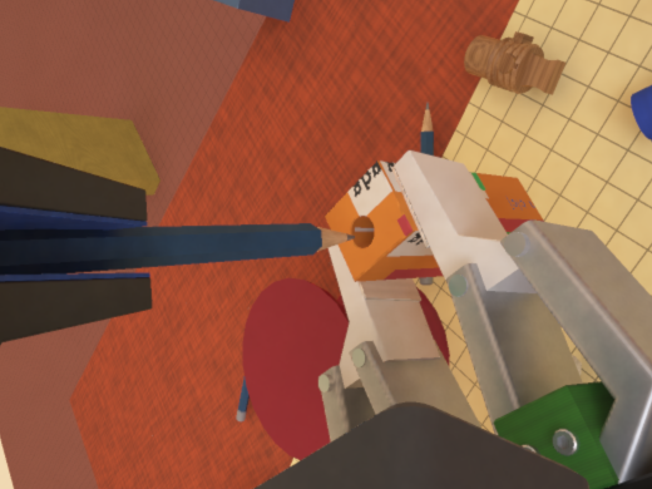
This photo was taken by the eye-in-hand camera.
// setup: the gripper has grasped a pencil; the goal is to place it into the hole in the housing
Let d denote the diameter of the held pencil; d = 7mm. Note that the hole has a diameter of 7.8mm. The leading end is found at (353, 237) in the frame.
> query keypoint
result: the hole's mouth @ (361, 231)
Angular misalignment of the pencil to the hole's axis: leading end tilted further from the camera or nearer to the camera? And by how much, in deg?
Further, 6°

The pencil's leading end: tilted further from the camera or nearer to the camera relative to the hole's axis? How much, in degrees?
Further, 6°

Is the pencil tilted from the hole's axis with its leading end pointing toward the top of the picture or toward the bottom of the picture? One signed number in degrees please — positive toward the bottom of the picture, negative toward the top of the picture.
-2

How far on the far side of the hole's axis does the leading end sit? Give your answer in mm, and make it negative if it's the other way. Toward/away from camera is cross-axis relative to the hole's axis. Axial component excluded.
0.2
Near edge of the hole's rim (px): (373, 231)
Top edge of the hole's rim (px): (362, 215)
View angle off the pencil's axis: 40°
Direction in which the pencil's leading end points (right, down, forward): [0.69, -0.09, 0.72]
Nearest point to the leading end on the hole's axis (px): (354, 231)
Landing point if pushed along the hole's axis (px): (361, 237)
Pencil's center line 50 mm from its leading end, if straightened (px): (160, 236)
